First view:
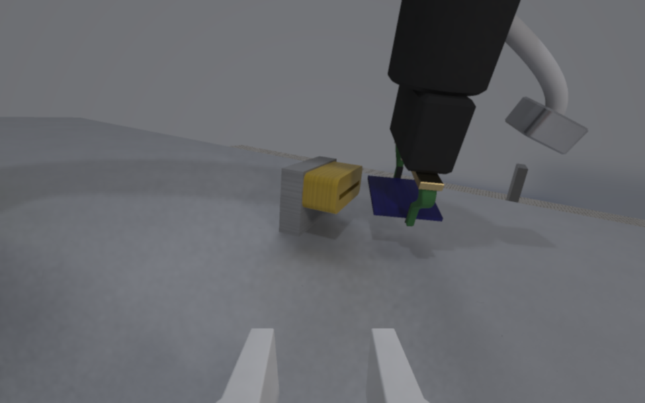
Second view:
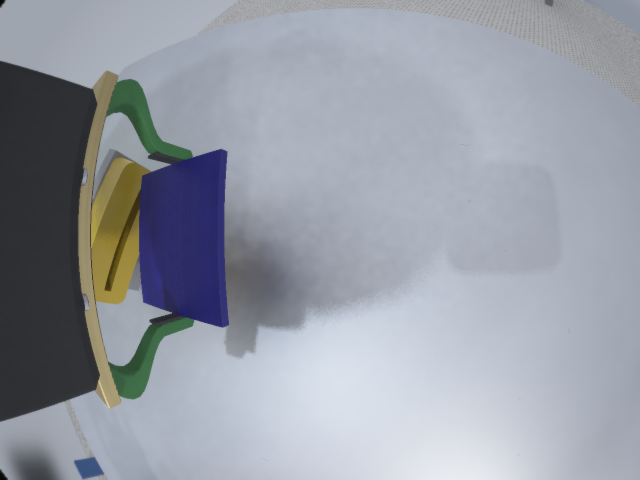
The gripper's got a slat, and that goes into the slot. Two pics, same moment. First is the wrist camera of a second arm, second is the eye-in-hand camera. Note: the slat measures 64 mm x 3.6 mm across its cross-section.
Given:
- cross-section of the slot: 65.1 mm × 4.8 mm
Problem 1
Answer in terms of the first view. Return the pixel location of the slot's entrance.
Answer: (350, 189)

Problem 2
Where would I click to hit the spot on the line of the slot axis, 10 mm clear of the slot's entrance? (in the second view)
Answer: (128, 245)

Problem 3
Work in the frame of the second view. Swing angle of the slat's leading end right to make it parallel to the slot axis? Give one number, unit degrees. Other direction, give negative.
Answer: 16

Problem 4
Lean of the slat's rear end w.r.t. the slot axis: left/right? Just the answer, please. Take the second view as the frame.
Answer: right

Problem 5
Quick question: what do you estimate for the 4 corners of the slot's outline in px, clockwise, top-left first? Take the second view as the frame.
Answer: (143, 183), (149, 186), (110, 291), (104, 290)

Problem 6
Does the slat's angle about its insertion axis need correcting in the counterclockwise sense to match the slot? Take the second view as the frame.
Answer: No.

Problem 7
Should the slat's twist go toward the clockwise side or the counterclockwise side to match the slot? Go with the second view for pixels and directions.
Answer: clockwise

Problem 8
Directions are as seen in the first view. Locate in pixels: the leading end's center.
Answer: (370, 193)

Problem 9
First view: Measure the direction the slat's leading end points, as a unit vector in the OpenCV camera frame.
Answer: [-1.00, -0.09, -0.01]

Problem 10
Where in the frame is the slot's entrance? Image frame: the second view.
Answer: (123, 239)

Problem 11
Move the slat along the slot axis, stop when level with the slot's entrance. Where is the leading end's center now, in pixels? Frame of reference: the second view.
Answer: (131, 228)

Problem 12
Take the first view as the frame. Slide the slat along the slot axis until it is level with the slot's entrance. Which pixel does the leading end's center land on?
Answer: (352, 190)

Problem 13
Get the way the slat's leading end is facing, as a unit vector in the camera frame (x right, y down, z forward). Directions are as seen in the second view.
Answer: [-0.95, 0.01, 0.32]

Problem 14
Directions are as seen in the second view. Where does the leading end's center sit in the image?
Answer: (141, 239)

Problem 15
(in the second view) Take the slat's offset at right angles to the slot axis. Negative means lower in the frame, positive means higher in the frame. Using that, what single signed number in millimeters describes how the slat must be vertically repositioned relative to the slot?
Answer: -2.7 mm

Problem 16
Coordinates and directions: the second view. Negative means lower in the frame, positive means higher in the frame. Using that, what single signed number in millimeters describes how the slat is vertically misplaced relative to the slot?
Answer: +2.7 mm

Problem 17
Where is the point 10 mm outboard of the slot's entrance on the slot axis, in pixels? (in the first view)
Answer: (360, 191)

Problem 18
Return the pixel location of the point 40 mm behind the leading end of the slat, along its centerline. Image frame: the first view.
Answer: (412, 197)

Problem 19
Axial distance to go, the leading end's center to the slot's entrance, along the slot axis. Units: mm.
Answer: 18.0 mm

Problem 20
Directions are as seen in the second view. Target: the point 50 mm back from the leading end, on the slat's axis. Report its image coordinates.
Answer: (204, 238)

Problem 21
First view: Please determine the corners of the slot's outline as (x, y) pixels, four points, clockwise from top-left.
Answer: (339, 195), (359, 180), (358, 184), (338, 200)

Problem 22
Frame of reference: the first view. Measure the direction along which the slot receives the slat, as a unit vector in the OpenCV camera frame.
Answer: [-0.93, -0.19, 0.33]

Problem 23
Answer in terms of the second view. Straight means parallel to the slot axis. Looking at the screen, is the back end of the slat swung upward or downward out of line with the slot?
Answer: upward

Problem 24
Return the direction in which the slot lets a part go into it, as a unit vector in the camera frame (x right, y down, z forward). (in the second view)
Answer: [-0.86, -0.33, 0.40]
